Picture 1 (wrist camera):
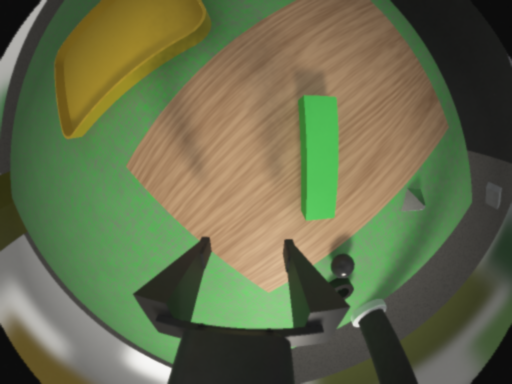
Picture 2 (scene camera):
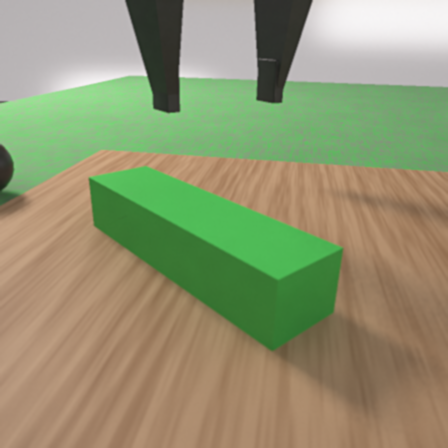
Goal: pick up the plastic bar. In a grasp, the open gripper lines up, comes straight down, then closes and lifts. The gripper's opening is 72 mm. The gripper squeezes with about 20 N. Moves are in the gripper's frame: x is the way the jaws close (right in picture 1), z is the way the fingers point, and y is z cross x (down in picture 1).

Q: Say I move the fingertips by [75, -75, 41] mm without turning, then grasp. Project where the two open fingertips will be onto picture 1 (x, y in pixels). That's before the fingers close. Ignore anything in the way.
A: [286, 163] and [347, 167]

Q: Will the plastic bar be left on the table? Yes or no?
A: No

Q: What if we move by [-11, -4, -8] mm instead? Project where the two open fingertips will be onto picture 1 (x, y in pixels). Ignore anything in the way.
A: [197, 245] and [273, 248]

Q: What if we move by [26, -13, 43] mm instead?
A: [240, 215] and [301, 216]

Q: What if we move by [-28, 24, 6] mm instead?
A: [190, 256] and [254, 261]

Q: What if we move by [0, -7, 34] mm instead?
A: [217, 222] and [280, 224]
